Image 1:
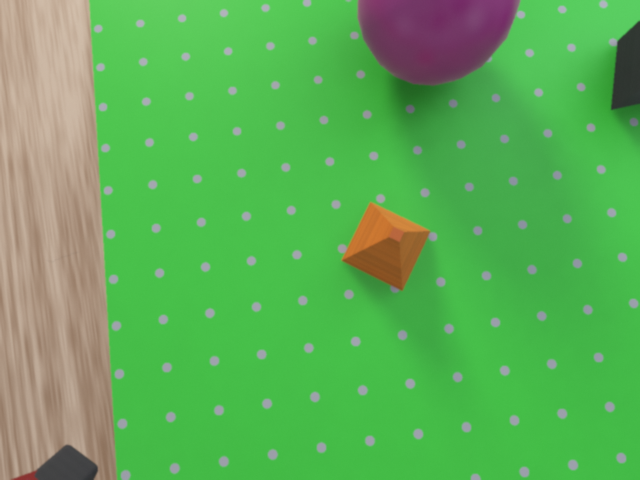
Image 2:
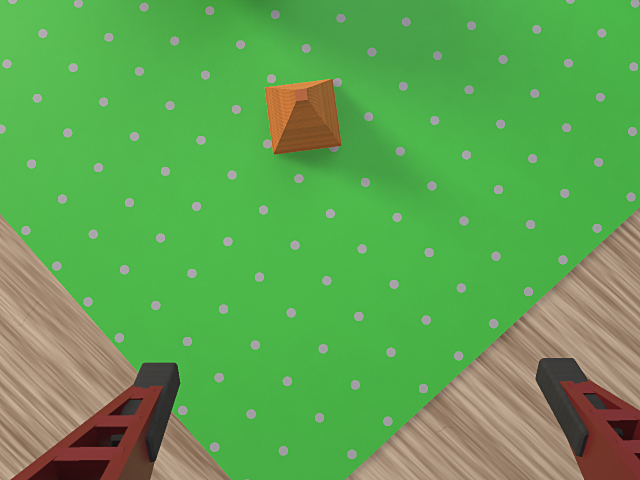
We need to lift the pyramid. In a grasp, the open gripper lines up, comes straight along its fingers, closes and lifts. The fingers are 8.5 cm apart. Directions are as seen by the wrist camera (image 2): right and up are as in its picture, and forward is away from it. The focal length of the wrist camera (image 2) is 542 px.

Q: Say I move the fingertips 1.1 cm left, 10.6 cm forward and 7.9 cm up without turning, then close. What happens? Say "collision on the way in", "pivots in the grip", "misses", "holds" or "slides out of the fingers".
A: misses

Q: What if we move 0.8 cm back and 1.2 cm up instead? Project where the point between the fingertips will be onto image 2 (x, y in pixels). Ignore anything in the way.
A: (360, 323)

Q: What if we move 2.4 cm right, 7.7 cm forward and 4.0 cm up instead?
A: (406, 215)

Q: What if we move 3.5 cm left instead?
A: (210, 370)
